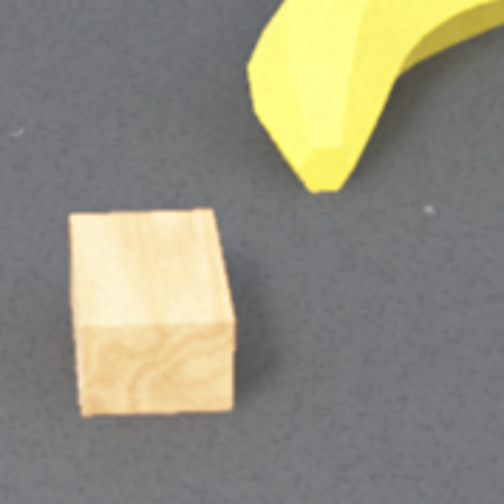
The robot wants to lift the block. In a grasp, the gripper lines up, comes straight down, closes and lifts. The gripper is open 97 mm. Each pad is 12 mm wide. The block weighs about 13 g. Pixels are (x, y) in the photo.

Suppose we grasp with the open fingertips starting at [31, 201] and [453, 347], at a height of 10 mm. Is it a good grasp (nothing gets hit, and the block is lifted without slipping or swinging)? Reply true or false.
false
